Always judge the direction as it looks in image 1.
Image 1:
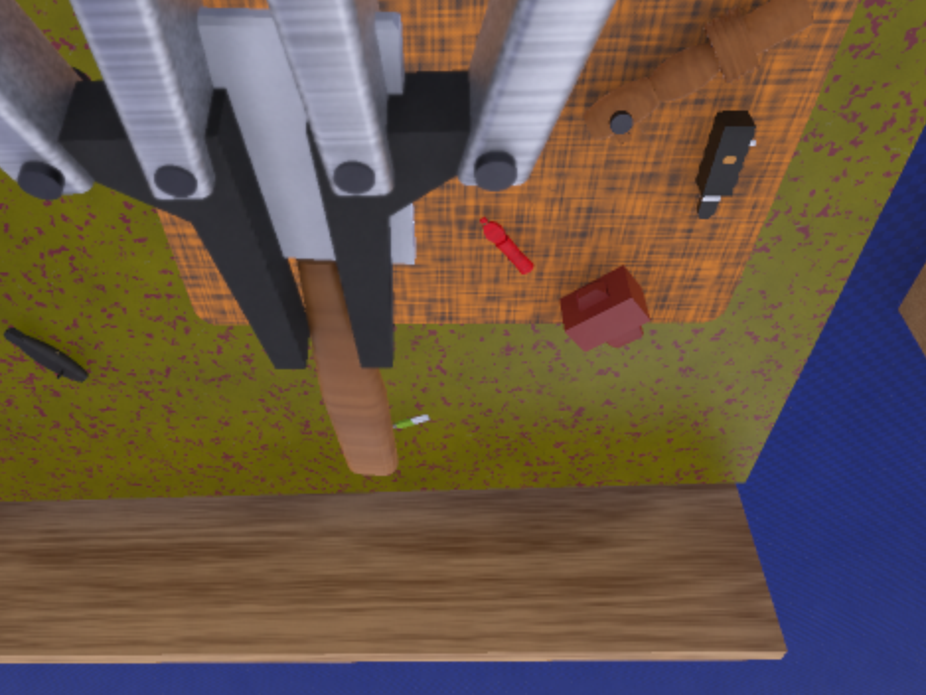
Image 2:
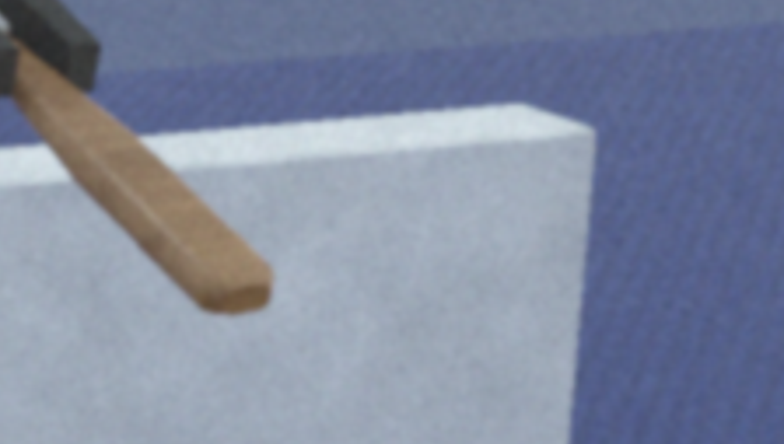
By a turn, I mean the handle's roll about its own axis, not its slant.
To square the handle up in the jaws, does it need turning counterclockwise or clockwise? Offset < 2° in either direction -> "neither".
counterclockwise
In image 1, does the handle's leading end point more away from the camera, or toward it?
away
